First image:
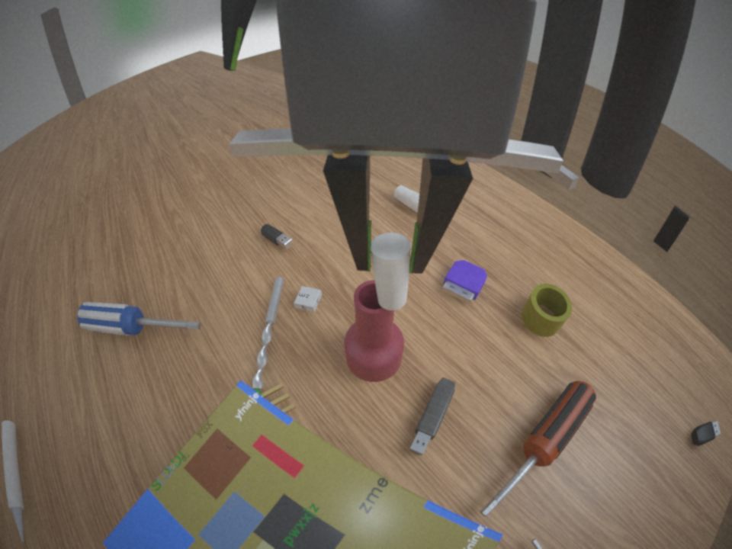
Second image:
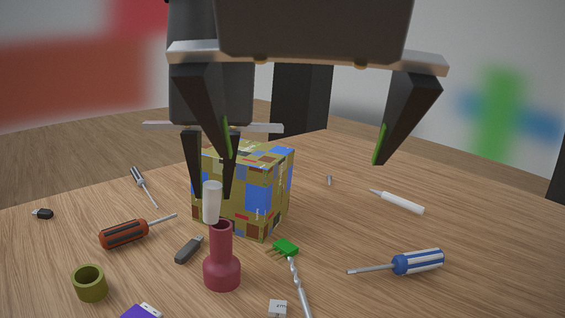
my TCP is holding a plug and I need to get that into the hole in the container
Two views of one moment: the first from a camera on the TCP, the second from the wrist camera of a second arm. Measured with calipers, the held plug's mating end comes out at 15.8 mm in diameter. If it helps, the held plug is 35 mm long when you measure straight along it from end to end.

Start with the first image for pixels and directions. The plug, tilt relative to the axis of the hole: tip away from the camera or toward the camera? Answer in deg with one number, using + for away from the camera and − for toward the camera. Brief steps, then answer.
Tip at (392, 299)
30 mm back along its center line: (390, 254)
If it were straight, that would be at (395, 256)
The difference has a component of 2.1 px away from the camera
At about 1.71 px/mm, that's 2.1 / 1.71 = 1.2 mm
Its tail end leans asin(1.2 / 30) = 2° that way, so its tip points toward the camera
=> -2

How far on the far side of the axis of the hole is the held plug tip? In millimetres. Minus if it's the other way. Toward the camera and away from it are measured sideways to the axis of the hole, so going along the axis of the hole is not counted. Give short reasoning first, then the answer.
The first image: tip at (392, 299), hole at (374, 296)
The second image: tip at (210, 220), hole at (220, 224)
Let g be the gap along the axis, d the offset away from the first image's camera, and s the offset to the right in the first image
s ≈ 8.9 mm
In the first image it looks -1.4 mm out along the axis: 0.6 g + 0.8 d - 0.03 s = -1.4
In the second image it looks 3.6 mm out along the axis: 0.84 g - 0.54 d + 0.04 s = 3.6
Solving: g = 2.0 mm, d = -2.9 mm
=> -2.9

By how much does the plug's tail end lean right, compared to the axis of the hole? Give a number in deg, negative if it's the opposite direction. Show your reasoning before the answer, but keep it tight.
Tip at (392, 299)
30 mm back along its center line: (390, 254)
If it were straight, that would be at (395, 256)
The difference has a component of 4.7 px left
At about 2.36 px/mm, that's 4.7 / 2.36 = 2.0 mm
Its tail end leans asin(2.0 / 30) = 4° that way, so its tip points right
=> -4
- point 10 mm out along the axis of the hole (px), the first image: (374, 283)
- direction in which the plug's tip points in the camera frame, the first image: [0.09, 0.69, 0.72]
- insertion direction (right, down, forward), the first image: [0.03, 0.66, 0.75]
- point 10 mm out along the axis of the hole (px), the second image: (220, 214)
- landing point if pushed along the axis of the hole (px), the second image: (210, 222)
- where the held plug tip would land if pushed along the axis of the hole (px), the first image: (392, 301)
